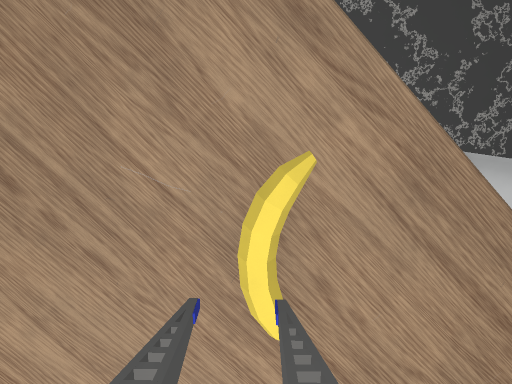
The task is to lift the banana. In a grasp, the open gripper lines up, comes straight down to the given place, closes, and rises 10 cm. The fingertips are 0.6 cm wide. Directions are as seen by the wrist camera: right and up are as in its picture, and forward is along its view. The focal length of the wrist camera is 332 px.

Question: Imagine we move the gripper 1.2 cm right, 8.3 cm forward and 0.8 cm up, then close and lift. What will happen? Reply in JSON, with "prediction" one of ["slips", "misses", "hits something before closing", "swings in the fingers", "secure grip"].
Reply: {"prediction": "secure grip"}

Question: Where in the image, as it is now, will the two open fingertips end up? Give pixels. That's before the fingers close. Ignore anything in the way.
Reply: (234, 256) and (284, 257)

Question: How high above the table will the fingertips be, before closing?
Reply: 0.7 cm

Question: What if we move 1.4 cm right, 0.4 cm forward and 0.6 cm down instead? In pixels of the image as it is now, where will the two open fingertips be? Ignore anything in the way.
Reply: (226, 311) and (300, 312)

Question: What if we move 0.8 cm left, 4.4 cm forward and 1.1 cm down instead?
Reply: (198, 297) and (258, 298)

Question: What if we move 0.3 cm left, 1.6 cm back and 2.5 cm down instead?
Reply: (188, 366) and (271, 367)

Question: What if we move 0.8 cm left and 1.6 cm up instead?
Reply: (185, 272) and (260, 273)

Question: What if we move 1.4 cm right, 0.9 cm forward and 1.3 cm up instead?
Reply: (228, 274) and (299, 275)

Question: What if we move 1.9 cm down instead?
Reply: (200, 340) and (274, 341)

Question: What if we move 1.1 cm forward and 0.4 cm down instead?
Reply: (203, 303) and (273, 304)
